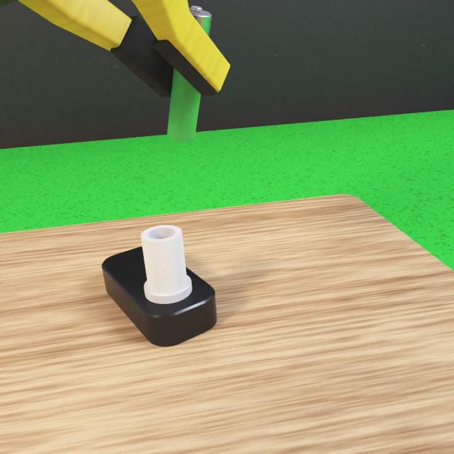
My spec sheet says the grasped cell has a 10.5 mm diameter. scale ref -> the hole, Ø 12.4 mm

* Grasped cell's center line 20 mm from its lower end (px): (187, 84)
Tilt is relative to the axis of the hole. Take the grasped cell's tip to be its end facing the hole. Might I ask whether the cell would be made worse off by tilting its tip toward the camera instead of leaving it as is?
No
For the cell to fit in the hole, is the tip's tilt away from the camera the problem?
Yes
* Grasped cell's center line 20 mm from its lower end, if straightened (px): (175, 81)
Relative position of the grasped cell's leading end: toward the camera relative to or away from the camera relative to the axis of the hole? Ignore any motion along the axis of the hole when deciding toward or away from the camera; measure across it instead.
Toward
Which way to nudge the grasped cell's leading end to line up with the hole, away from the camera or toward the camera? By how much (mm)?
Away, 19 mm
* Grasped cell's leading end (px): (180, 136)
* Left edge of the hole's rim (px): (147, 234)
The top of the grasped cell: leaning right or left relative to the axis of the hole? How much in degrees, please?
Right, 11.1°
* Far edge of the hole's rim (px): (161, 227)
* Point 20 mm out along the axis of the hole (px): (156, 192)
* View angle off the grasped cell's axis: 65.9°
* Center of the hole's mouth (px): (161, 233)
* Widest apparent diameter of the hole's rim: 27 px
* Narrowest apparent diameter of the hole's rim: 11 px
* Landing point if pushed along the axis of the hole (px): (191, 248)
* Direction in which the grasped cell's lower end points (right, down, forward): [-0.17, 0.81, 0.56]
